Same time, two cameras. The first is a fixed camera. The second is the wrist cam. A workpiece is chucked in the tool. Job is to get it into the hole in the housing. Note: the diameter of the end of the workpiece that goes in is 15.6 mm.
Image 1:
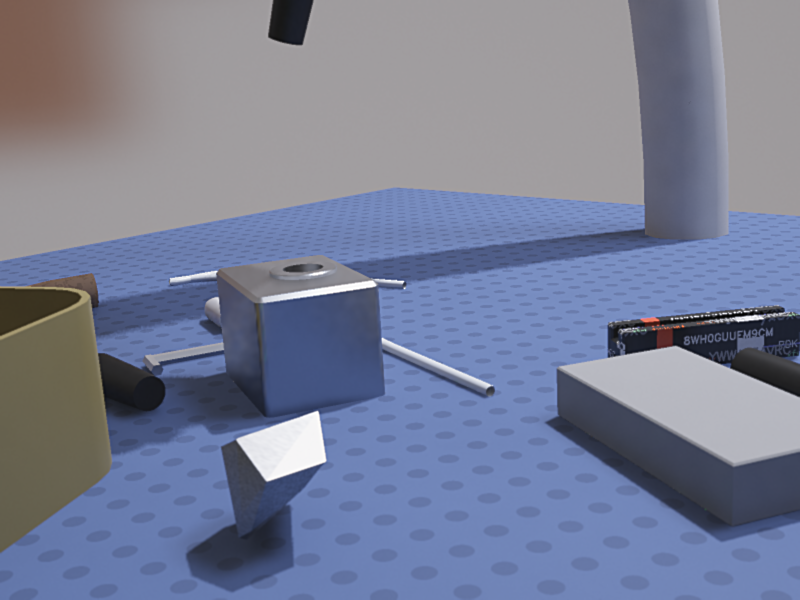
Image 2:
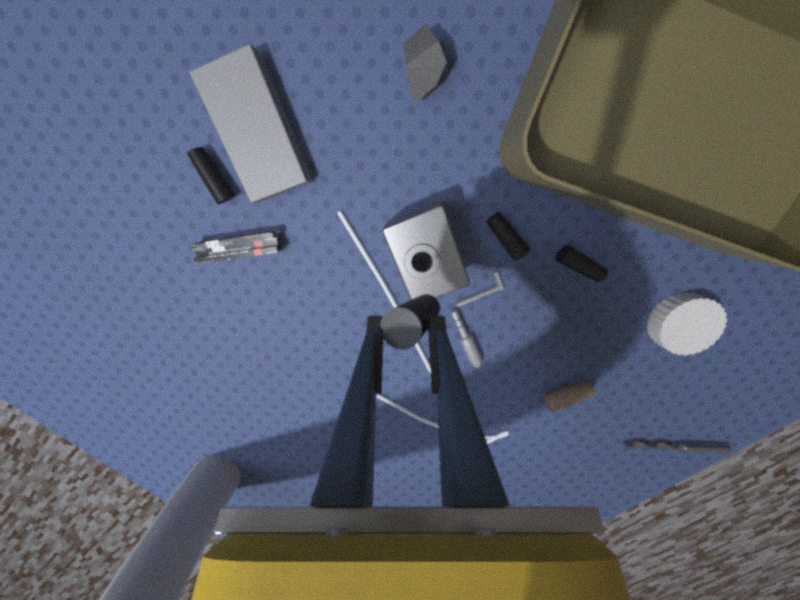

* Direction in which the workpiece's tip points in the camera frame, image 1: [-0.23, 0.90, 0.37]

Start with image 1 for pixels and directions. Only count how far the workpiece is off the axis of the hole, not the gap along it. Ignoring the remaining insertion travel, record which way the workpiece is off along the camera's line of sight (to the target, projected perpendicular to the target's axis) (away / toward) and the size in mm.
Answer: Away, 2.4 mm

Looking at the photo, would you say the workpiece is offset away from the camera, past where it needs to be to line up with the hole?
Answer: Yes

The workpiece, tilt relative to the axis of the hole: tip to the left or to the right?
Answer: Left
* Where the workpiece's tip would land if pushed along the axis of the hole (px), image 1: (303, 266)
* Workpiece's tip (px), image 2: (426, 307)
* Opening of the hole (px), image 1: (302, 268)
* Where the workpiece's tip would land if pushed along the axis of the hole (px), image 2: (421, 265)
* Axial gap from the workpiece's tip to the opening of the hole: 8.94 cm
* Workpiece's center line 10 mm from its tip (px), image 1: (290, 14)
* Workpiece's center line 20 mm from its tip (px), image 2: (416, 316)
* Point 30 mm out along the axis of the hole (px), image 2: (423, 272)

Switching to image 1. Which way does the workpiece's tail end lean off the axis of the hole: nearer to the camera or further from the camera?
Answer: Nearer

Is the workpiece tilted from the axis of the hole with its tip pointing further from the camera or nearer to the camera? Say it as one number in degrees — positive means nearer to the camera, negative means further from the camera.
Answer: -11
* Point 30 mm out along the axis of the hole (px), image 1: (296, 194)
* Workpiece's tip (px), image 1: (285, 40)
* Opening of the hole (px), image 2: (421, 262)
